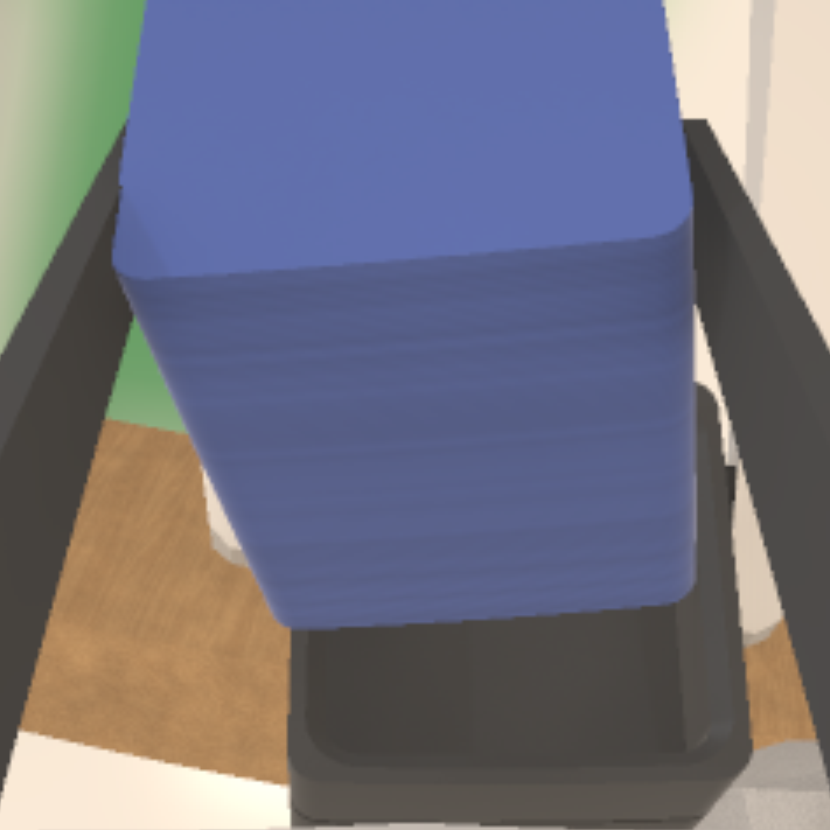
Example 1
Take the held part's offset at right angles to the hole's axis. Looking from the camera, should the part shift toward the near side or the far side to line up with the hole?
Near side

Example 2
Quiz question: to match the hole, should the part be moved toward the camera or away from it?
Toward it

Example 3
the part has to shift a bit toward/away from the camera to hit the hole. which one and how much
toward, 3.6 mm

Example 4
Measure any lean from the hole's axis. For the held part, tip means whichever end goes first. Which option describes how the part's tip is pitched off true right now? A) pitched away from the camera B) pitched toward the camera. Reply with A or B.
B

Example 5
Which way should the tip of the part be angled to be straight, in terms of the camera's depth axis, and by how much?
Away from the camera, 2°

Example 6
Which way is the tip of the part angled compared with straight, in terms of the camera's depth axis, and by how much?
Toward the camera, 2°

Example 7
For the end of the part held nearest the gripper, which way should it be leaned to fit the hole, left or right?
right

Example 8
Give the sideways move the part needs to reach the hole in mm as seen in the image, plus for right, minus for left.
+7.2 mm

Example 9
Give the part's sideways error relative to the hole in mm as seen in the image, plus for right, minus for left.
-7.2 mm
